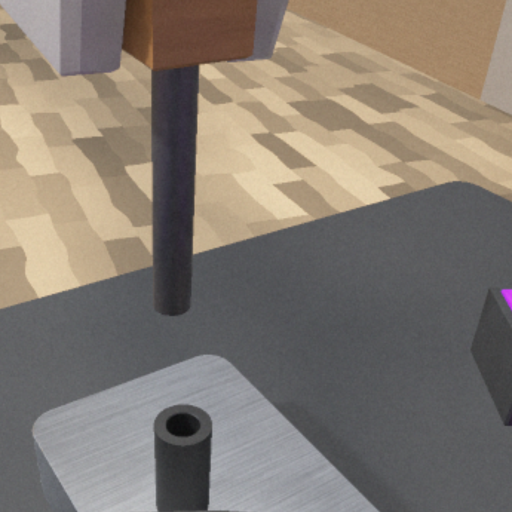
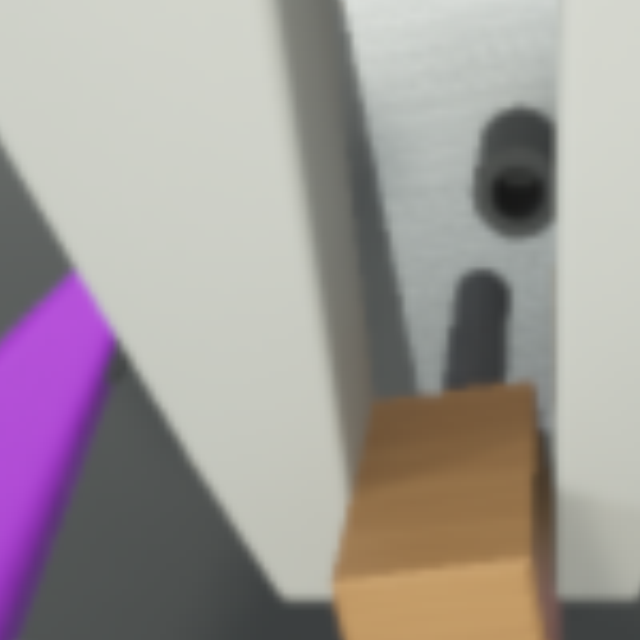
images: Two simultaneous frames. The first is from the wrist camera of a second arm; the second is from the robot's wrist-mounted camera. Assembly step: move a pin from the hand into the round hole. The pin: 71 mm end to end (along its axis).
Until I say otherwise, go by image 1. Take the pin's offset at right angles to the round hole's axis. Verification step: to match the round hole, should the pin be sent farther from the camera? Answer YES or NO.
YES
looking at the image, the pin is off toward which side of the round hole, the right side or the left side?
the left side
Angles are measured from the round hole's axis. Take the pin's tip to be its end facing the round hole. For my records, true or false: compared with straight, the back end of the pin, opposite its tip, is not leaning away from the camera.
True
